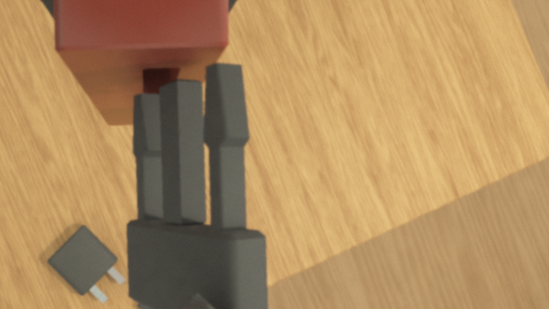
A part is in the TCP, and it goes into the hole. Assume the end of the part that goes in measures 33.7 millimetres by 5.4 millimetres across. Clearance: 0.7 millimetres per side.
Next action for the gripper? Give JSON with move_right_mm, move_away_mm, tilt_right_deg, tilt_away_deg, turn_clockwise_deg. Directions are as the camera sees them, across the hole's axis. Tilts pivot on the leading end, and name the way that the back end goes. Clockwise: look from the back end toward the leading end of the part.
{"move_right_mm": -4.3, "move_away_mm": 12.2, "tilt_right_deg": -1, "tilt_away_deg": 1, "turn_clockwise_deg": -27}
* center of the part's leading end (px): (180, 82)
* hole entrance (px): (158, 86)
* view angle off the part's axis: 79 degrees
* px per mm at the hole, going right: 4.7
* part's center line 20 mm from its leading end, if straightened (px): (181, 188)
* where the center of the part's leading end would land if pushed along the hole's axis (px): (180, 73)
